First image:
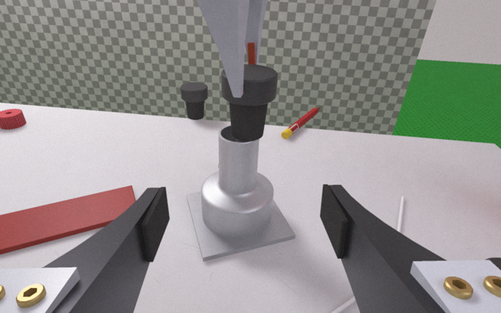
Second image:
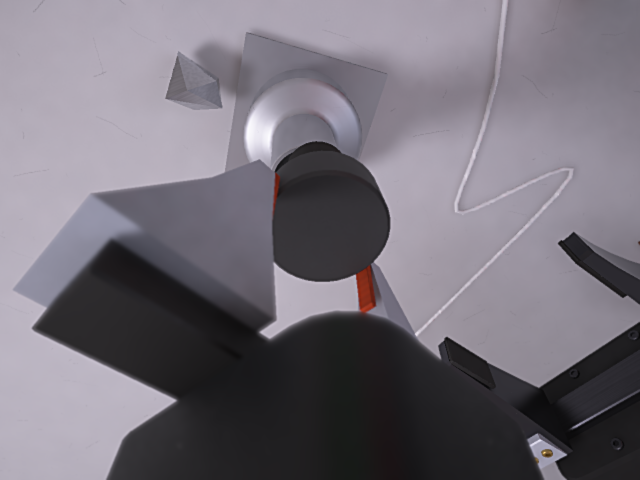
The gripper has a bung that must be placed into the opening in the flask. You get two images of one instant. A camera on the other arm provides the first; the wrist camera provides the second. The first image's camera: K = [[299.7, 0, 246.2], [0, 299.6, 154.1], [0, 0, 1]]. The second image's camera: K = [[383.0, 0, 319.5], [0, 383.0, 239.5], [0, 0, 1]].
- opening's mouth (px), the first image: (239, 133)
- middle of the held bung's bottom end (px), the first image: (247, 133)
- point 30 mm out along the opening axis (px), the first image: (240, 92)
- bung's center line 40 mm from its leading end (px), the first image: (249, 77)
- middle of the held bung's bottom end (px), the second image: (316, 171)
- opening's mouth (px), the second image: (307, 182)
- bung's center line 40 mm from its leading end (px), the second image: (325, 225)
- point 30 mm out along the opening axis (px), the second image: (311, 221)
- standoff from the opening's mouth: 0 mm
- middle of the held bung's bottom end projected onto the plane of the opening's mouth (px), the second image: (316, 170)
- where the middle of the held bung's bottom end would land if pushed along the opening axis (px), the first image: (247, 133)

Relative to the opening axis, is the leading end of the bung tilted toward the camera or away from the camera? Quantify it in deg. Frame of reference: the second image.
toward, 0.4°

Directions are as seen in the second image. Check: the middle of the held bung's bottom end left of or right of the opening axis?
right

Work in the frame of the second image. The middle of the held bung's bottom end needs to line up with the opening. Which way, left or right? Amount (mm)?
left, 4 mm

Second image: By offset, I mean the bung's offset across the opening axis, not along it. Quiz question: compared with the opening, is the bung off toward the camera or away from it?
Toward it

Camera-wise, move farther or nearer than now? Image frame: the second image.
Farther

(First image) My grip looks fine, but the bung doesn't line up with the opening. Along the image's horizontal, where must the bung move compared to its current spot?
To the left of it.

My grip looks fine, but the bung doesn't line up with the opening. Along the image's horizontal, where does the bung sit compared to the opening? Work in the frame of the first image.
To the right of it.
